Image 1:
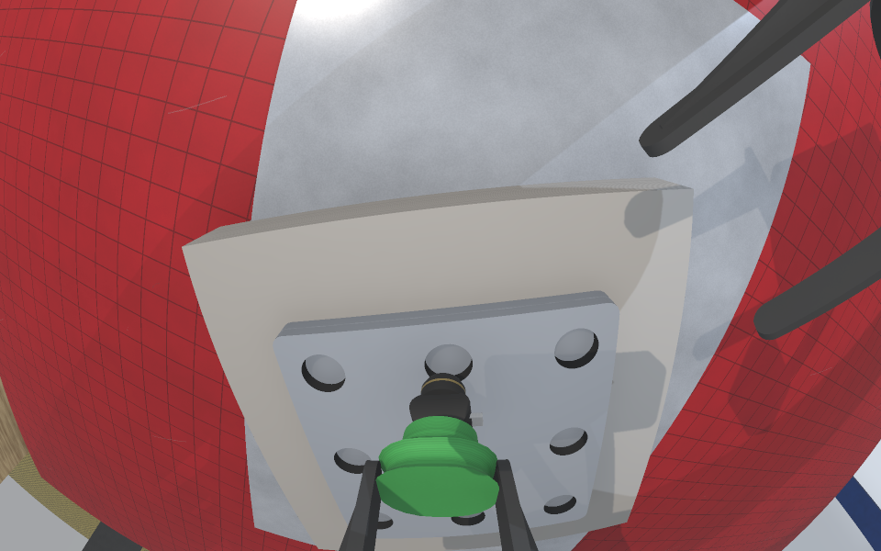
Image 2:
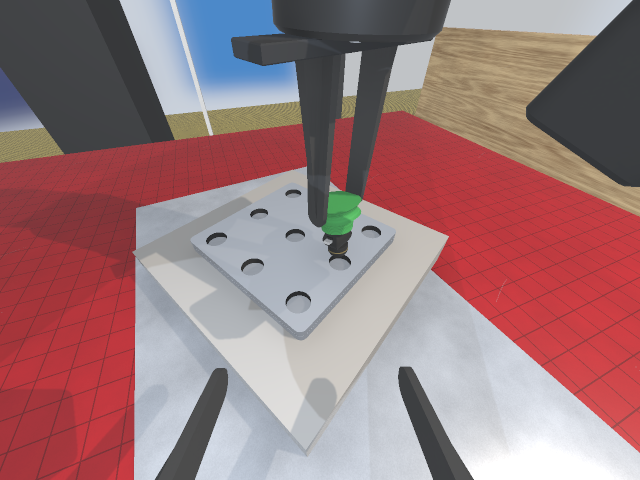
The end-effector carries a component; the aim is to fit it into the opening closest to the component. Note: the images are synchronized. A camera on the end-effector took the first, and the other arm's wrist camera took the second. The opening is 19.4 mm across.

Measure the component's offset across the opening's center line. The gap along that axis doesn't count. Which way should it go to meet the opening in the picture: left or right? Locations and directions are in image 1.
Right
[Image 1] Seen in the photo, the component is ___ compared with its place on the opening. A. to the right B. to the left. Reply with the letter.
B
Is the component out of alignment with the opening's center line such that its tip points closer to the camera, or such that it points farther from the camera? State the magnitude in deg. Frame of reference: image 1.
Closer, 10°
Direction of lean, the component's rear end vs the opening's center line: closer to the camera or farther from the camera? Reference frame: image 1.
Farther
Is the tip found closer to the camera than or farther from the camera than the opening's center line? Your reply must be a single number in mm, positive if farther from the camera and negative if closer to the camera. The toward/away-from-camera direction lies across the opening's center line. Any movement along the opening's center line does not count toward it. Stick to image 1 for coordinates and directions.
+4.6
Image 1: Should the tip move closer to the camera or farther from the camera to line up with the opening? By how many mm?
Closer, 4.6 mm
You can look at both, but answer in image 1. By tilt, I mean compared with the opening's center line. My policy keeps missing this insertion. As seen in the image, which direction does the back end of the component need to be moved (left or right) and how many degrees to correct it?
Right, 3 degrees
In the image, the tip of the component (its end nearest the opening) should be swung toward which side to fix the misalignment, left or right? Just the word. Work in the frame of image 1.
left
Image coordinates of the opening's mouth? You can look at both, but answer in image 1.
[448, 364]
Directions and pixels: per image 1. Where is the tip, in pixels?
[443, 385]
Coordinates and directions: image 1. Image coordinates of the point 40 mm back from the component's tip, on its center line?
[438, 474]
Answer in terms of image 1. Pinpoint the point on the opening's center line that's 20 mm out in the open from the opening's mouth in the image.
[449, 395]
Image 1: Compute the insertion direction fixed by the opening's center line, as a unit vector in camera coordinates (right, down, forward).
[0.00, -0.35, 0.94]
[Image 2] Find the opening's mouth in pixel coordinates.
[339, 261]
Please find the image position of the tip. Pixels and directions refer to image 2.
[338, 251]
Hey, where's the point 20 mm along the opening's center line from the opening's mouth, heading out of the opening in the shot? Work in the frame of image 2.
[341, 245]
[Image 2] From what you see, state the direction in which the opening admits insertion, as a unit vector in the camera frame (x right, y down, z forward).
[0.00, 0.72, 0.69]
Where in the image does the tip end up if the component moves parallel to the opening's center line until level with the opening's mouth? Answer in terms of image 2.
[337, 257]
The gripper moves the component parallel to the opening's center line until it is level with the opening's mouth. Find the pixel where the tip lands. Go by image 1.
[443, 374]
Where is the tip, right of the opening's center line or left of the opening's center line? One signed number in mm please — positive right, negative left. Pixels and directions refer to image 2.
-2.4
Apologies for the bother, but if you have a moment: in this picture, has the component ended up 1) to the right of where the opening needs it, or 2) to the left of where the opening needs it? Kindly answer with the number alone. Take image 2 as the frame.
2
